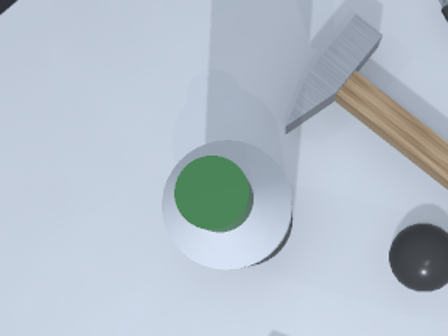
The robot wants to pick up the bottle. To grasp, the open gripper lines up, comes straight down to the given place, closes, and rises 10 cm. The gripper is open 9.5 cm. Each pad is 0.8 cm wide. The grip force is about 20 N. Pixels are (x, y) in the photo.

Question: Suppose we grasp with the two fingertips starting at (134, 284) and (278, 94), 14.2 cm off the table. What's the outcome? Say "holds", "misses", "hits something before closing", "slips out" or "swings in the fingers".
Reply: holds
